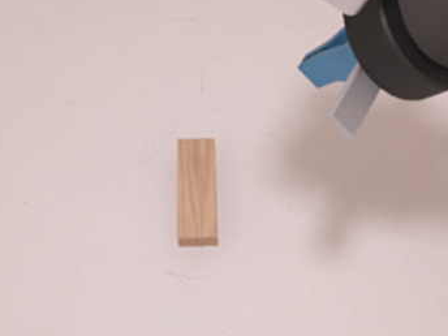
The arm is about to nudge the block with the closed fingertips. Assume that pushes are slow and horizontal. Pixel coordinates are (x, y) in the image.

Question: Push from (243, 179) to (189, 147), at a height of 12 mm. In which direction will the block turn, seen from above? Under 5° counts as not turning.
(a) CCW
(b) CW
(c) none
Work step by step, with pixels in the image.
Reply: In the image, it goes mostly left.
The center of mass is at (197, 191).
The push's line passes above the center of mass.
Pushing left, above the center of mass, turns it counterclockwise.
Answer: a
